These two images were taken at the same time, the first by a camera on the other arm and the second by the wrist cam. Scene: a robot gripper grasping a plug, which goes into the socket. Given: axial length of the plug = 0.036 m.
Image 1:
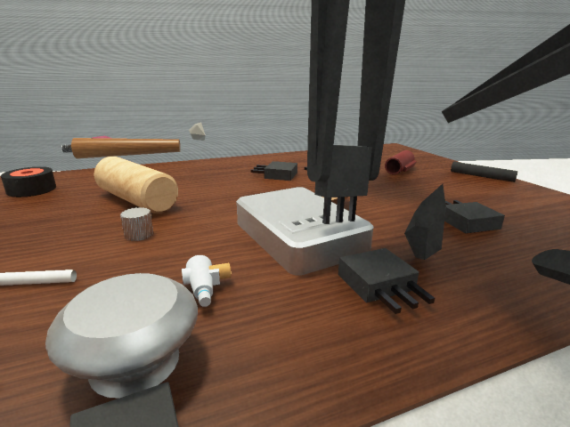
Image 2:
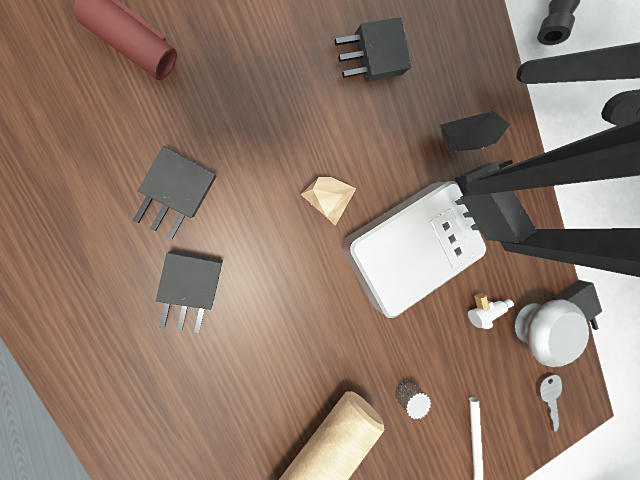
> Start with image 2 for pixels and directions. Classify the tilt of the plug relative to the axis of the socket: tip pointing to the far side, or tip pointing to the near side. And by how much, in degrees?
Far side, 11°

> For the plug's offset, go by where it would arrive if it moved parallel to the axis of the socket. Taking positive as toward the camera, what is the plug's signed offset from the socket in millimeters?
-5.0 mm

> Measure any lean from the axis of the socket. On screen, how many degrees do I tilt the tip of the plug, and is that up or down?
2°, up

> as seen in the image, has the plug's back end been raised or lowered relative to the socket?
it's been raised.
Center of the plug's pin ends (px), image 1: (339, 222)
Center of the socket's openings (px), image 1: (311, 219)
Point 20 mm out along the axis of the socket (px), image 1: (312, 181)
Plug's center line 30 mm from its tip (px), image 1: (344, 159)
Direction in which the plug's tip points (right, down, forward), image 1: [-0.05, 0.98, 0.21]
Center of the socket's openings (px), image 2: (452, 238)
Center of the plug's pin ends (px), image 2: (465, 214)
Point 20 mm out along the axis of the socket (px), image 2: (481, 242)
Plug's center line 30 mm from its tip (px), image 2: (503, 212)
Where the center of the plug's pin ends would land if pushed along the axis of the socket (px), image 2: (463, 214)
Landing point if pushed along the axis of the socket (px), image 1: (338, 225)

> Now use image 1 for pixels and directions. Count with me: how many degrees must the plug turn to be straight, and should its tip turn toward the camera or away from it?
11 degrees, away from the camera.

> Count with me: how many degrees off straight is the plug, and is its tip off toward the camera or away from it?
11 degrees, toward the camera.
